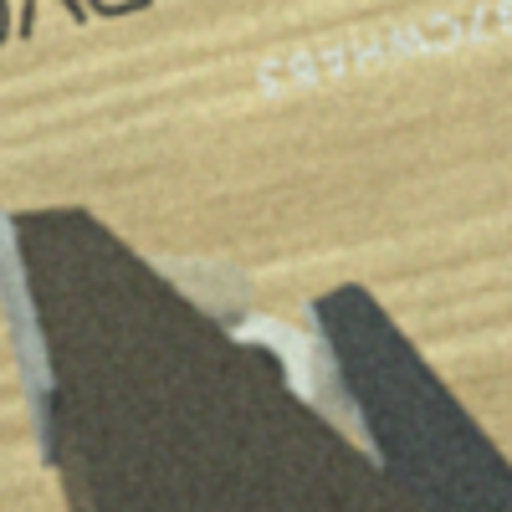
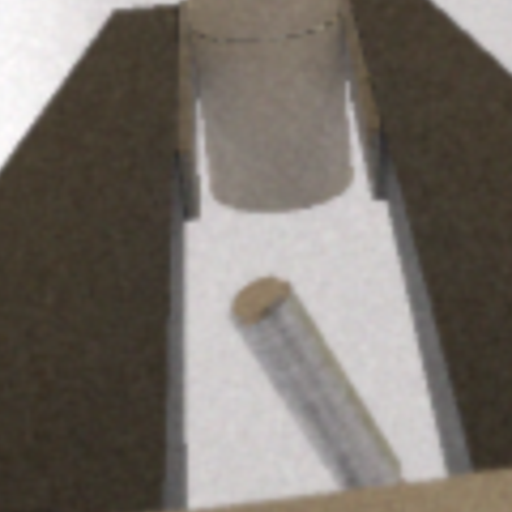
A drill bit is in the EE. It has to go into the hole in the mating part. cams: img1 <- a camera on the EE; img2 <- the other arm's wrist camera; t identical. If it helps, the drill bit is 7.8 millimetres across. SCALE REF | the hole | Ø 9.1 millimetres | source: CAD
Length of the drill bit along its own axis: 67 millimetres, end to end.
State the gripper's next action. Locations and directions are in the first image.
Swing the drill bit's rear end 24° right, pivoting on its leading end. Move the drill bit 0.8 mm left and 7.8 mm down in the image. Then push it straight in.
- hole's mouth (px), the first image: [247, 380]
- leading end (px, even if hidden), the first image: [226, 297]
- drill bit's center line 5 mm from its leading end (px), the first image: [197, 295]
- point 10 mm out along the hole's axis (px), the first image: [229, 376]
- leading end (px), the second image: [256, 295]
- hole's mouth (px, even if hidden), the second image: [282, 186]
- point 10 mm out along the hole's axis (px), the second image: [291, 275]
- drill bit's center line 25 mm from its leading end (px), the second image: [356, 453]
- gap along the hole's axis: 15.1 mm
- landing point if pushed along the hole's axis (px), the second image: [242, 166]
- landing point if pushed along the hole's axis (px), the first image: [253, 309]

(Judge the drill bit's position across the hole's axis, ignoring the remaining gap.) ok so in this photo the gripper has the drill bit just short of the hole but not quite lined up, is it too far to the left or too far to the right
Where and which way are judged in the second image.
too far to the left

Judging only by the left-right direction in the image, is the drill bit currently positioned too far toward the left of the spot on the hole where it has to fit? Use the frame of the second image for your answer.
Yes
